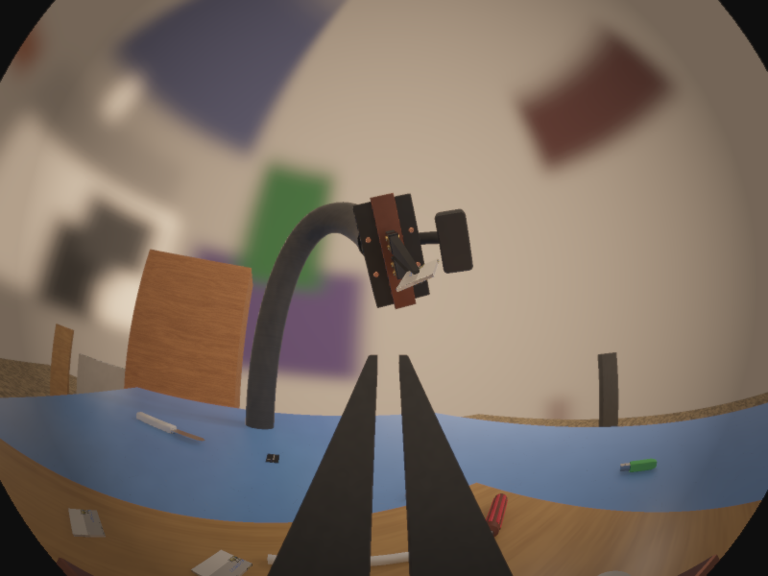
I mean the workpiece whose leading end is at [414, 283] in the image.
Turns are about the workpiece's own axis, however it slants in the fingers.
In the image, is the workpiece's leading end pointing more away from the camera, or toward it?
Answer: toward
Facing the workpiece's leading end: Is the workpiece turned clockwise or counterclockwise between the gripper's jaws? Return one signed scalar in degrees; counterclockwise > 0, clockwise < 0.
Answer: 16
